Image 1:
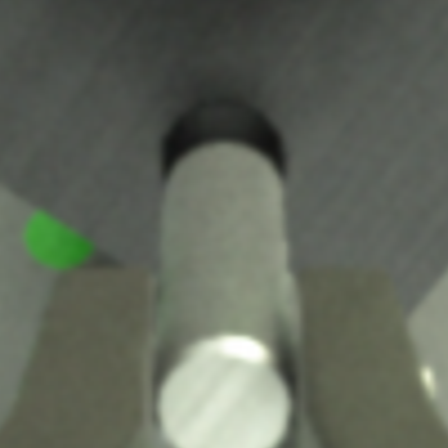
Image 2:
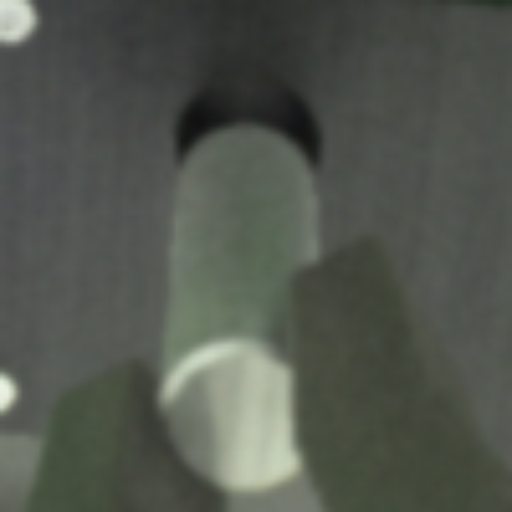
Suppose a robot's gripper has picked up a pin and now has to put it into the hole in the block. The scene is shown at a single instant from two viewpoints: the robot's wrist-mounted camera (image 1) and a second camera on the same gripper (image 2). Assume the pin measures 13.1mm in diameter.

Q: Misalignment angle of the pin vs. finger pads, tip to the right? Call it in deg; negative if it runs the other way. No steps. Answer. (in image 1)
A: 0

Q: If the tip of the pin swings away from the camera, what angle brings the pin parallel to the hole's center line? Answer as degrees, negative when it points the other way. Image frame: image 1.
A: 0
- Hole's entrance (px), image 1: (222, 164)
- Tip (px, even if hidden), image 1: (223, 195)
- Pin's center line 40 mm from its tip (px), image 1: (223, 360)
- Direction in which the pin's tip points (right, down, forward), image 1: [0.00, -0.46, 0.89]
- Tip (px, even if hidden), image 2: (245, 187)
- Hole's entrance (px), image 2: (246, 149)
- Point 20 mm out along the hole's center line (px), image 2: (245, 225)
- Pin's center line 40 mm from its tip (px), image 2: (243, 368)
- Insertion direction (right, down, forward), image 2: [0.00, -0.46, 0.89]
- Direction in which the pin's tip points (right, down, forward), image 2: [0.00, -0.46, 0.89]
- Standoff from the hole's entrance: 9.8 mm
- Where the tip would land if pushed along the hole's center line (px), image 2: (246, 151)
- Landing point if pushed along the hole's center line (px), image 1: (223, 163)
